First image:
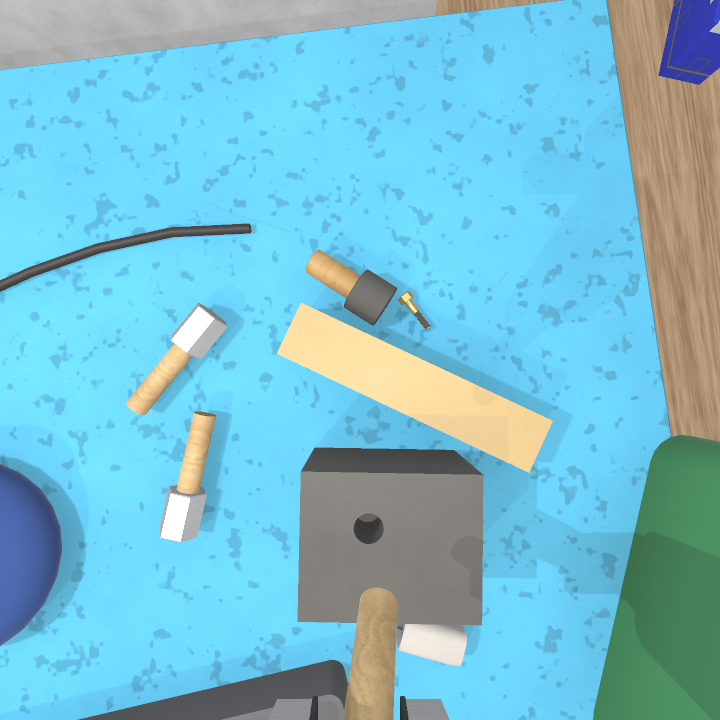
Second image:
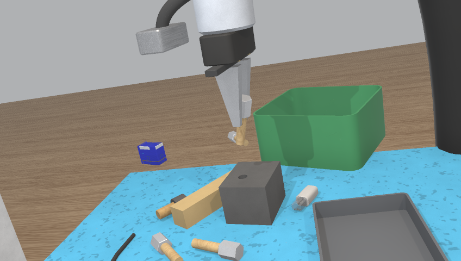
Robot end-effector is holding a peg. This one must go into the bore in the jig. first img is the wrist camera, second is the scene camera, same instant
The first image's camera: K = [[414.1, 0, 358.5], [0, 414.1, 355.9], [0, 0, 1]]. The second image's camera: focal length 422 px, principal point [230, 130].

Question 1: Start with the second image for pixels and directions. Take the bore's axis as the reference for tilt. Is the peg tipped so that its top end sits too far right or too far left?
right
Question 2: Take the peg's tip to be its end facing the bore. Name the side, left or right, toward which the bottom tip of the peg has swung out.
left
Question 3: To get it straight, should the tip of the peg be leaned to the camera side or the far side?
Lean it 13.0° to the camera side.
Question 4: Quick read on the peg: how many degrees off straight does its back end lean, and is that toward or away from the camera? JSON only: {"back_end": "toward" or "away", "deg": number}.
{"back_end": "toward", "deg": 13.0}
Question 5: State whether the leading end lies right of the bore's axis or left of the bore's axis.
right
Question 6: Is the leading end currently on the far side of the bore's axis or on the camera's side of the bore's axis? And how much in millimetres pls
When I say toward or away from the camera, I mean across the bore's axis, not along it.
0.1 mm to the far side
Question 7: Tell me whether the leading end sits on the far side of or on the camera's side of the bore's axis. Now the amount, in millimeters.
0.1 mm to the far side
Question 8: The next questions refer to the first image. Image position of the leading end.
[378, 602]
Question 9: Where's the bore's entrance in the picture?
[368, 528]
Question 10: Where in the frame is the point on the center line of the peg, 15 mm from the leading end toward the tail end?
[373, 656]
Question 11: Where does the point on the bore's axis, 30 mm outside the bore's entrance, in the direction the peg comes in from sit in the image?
[370, 567]
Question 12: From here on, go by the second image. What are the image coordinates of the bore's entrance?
[242, 176]
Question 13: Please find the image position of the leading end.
[240, 142]
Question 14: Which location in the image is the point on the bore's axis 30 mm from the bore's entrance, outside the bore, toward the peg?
[238, 152]
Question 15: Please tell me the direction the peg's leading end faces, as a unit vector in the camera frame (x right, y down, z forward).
[-0.06, 0.86, 0.50]
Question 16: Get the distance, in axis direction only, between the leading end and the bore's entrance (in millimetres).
41.2
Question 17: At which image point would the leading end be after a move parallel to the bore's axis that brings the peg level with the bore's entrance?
[246, 176]
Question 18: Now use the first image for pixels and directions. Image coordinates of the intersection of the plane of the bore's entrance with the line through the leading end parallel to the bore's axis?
[373, 539]
